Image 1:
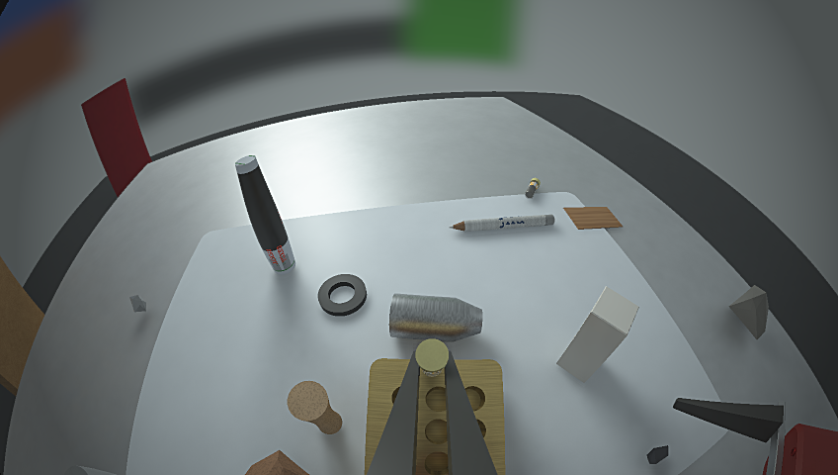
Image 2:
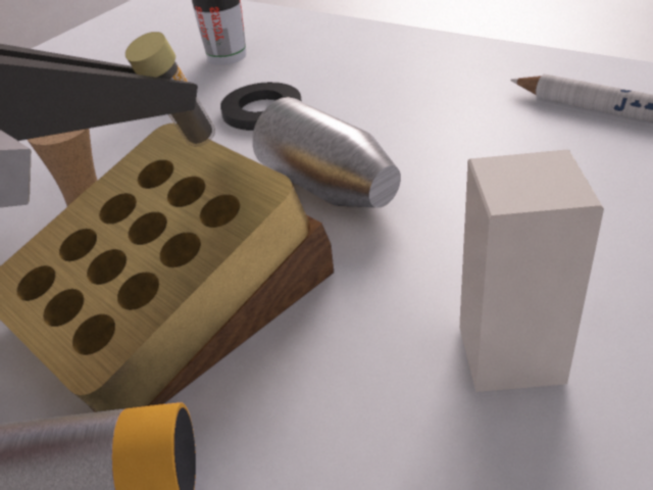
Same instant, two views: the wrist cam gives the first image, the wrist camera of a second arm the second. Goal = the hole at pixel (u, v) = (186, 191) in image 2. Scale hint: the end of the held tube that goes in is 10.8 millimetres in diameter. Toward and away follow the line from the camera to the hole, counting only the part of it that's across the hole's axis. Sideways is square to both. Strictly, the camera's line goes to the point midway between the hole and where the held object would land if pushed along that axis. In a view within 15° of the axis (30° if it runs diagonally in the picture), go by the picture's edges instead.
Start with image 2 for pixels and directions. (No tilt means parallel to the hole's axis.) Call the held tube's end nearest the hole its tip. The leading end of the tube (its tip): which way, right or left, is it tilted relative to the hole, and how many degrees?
Right, 2.5°
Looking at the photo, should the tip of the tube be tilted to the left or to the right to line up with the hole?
To the left.
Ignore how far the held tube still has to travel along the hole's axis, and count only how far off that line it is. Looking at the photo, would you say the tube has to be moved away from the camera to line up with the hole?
No
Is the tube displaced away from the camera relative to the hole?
Yes
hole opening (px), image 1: (438, 399)
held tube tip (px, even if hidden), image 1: (432, 366)
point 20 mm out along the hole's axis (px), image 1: (439, 396)
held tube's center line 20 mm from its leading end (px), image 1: (432, 361)
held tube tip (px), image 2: (201, 136)
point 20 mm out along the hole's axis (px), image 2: (158, 148)
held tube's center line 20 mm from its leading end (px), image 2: (173, 91)
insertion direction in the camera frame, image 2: [0.27, 0.61, 0.75]
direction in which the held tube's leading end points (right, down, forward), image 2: [0.30, 0.57, 0.76]
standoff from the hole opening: 10 mm
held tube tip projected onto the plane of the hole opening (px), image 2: (213, 156)
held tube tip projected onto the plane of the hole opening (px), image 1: (432, 369)
